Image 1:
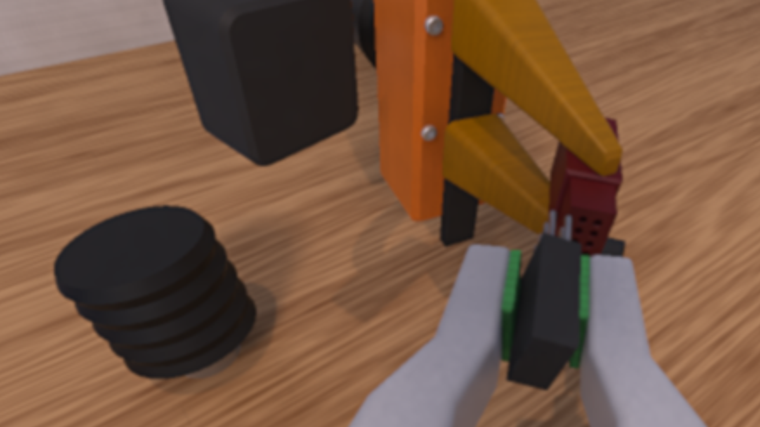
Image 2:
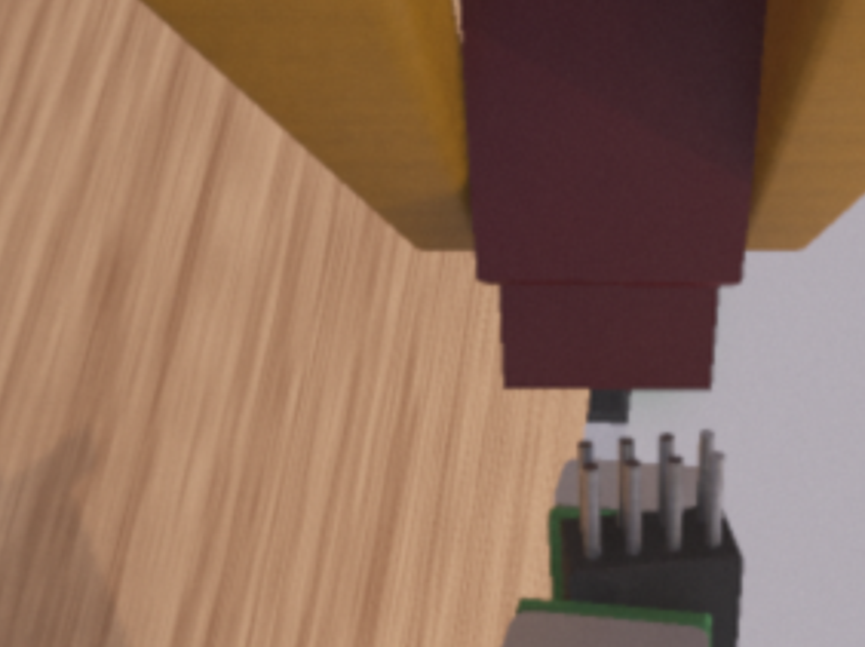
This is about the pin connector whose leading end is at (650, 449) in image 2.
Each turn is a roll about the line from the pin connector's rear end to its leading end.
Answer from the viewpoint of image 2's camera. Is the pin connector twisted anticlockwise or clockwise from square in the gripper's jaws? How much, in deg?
17 degrees anticlockwise

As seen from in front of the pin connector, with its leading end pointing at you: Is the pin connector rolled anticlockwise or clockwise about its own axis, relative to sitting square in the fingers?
Anticlockwise
